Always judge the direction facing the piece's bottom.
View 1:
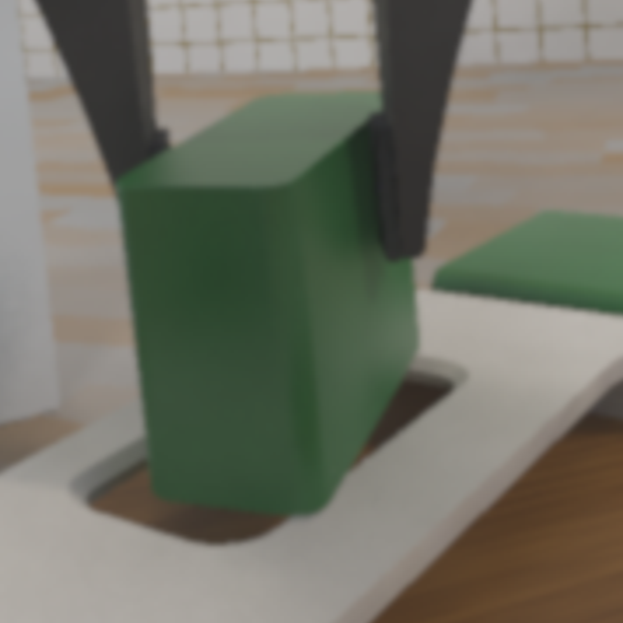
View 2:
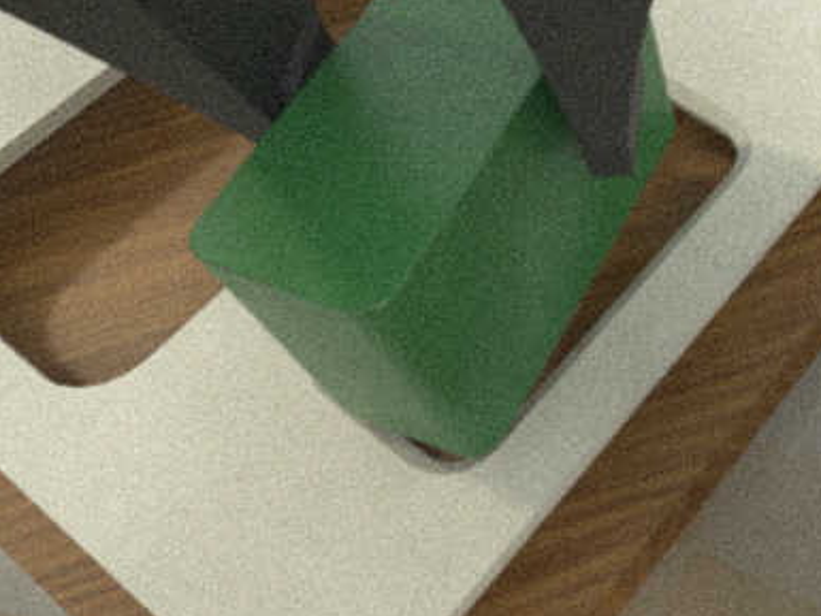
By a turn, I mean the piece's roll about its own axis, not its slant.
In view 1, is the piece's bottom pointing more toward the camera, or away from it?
Away
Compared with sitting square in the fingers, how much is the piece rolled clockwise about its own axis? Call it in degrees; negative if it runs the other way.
-20
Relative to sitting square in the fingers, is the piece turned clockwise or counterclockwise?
Counterclockwise
